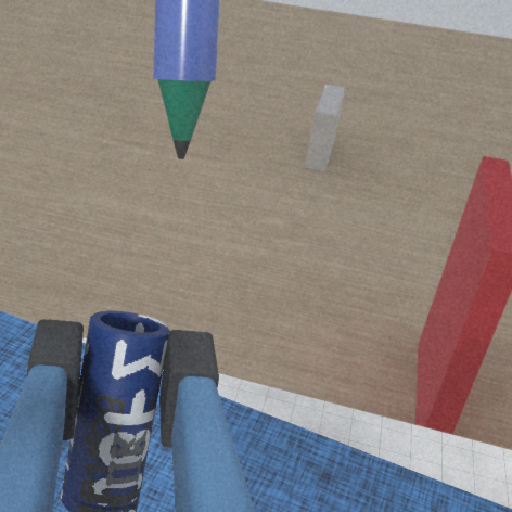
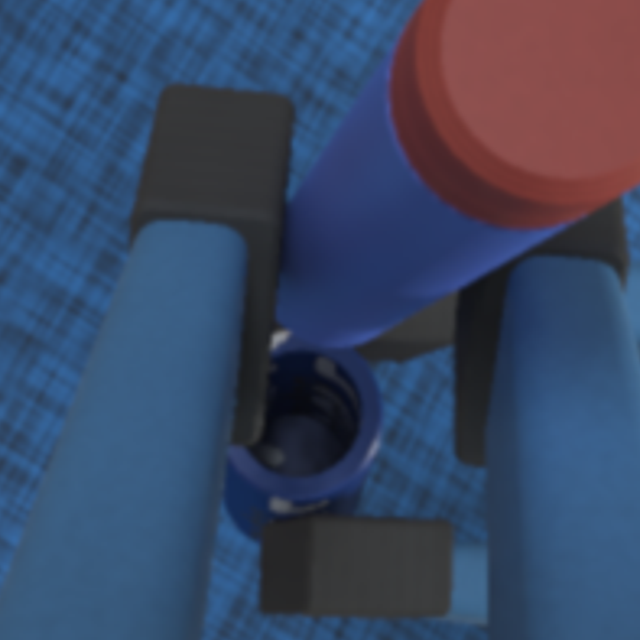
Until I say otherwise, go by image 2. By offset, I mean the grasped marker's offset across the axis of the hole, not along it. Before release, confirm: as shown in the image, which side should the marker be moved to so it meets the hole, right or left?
Left
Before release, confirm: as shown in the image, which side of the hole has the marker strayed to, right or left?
Right
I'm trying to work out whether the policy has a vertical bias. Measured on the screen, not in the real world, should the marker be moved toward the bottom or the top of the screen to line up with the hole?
Bottom
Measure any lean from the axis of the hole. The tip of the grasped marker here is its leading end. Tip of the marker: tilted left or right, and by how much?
Left by 4°
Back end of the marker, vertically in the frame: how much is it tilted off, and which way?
8°, down
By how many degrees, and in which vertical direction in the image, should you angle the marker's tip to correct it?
8° down
